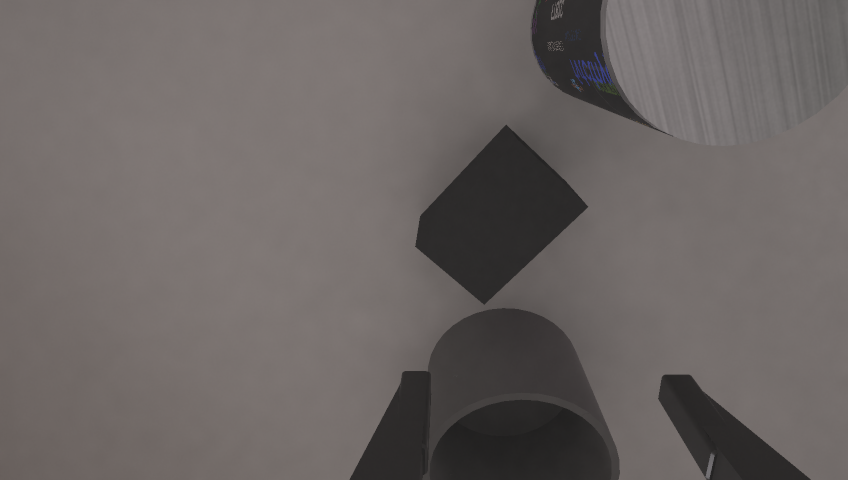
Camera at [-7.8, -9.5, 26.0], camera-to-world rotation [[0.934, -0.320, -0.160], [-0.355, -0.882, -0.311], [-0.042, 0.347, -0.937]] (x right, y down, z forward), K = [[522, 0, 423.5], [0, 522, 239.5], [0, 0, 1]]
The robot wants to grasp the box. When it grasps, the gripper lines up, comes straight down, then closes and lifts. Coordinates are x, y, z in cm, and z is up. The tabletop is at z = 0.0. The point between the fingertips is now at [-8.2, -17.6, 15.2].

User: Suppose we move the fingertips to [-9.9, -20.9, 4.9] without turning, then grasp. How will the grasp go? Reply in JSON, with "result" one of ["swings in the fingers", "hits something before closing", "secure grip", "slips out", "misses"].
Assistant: {"result": "misses"}
